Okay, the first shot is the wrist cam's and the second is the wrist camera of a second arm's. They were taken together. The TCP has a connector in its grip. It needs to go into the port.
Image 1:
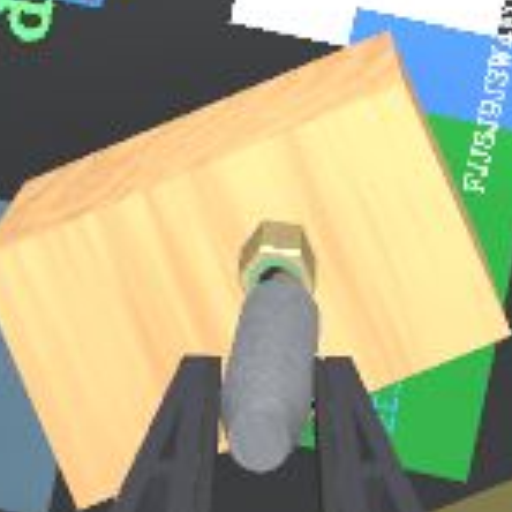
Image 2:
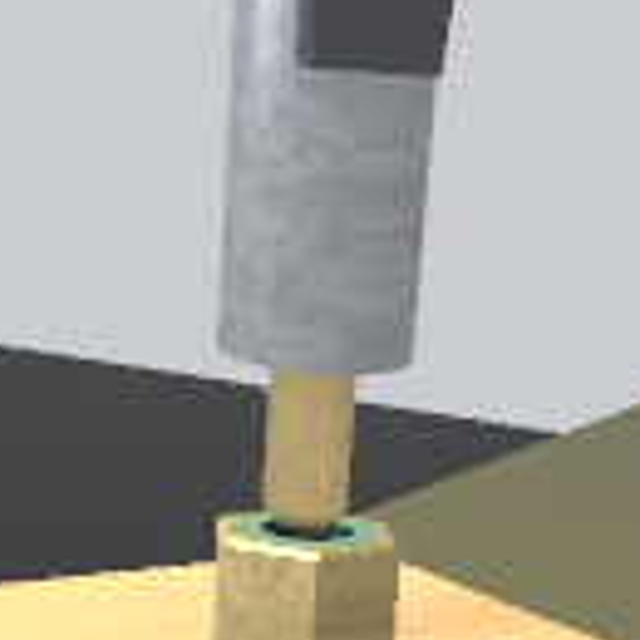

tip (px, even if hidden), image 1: (286, 285)
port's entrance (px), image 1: (276, 284)
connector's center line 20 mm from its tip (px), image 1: (274, 350)
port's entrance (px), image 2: (308, 530)
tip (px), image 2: (303, 520)
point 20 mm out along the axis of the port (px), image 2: (326, 210)
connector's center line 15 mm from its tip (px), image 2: (319, 287)
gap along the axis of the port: 0.3 mm
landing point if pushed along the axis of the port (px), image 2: (303, 524)
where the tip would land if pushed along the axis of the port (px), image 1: (286, 284)
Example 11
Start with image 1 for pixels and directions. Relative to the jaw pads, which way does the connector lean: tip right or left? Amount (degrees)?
right, 6 degrees
